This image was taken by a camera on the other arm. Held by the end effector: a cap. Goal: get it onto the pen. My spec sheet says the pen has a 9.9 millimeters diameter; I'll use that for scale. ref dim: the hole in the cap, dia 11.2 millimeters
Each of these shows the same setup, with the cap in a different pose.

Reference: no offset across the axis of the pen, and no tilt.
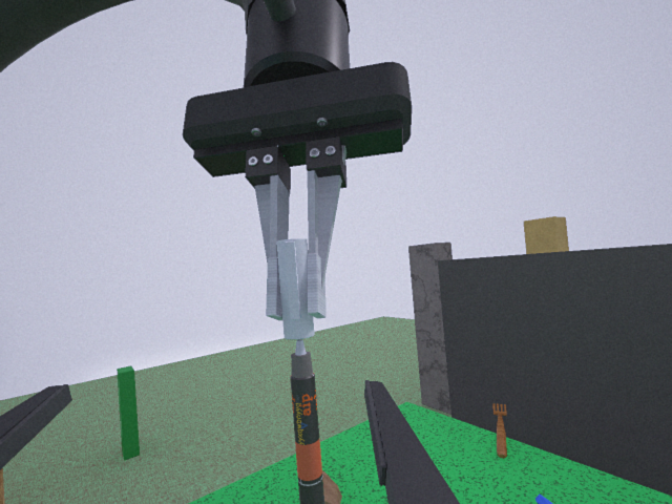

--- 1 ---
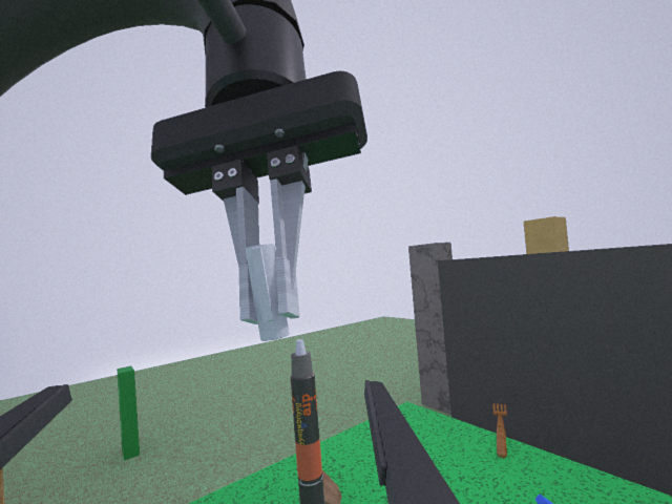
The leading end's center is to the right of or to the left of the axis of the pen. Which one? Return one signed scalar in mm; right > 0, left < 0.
-11.2

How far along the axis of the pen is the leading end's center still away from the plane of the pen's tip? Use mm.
0.8 mm

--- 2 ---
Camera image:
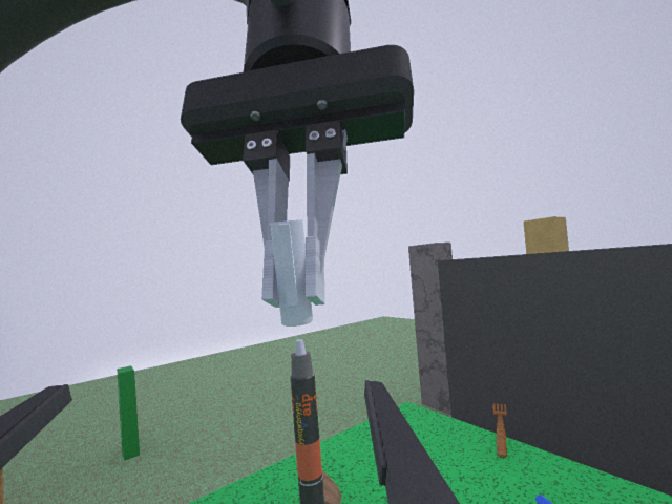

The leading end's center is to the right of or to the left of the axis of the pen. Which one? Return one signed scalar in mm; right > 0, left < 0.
-0.4

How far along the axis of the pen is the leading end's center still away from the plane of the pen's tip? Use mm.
9.3 mm

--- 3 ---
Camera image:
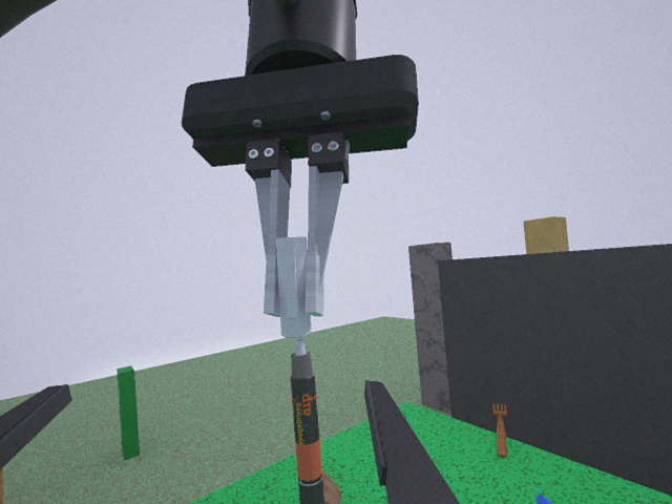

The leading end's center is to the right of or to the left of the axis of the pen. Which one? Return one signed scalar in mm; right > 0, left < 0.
-1.3

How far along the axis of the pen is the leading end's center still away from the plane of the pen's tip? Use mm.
2.9 mm

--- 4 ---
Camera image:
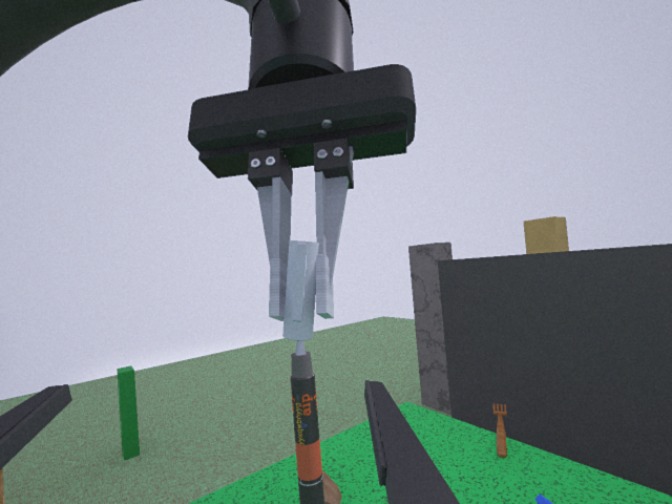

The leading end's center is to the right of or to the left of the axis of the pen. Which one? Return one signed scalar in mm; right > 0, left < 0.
-0.8

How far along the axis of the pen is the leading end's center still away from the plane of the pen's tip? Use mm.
1.2 mm

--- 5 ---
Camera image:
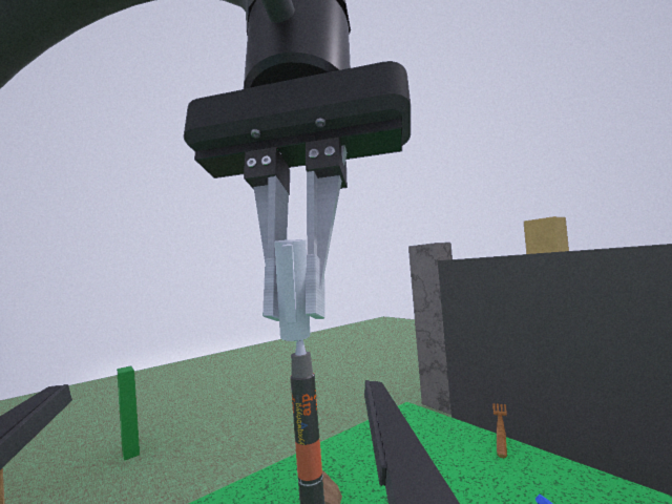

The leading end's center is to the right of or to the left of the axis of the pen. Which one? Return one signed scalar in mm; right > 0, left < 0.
-1.9

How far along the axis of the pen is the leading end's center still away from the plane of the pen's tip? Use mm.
1.7 mm
